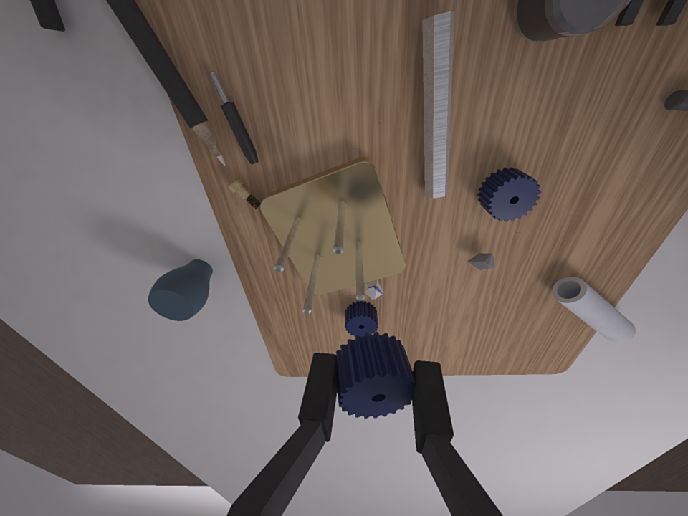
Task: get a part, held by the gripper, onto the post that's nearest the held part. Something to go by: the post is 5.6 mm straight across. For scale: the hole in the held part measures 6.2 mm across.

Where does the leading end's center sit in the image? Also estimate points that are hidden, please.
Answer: (369, 355)
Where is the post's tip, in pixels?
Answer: (360, 298)
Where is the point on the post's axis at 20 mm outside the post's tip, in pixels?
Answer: (361, 323)
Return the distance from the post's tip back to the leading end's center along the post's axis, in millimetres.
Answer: 42.8
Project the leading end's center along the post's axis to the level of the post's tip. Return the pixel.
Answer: (366, 295)
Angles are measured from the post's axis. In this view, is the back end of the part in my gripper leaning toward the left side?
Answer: No
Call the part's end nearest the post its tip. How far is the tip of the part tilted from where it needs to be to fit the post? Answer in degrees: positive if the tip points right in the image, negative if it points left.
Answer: -8°
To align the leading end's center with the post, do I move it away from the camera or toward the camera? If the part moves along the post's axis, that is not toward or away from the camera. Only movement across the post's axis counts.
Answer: Away
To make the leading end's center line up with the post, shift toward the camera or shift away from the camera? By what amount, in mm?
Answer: 2.5 mm away
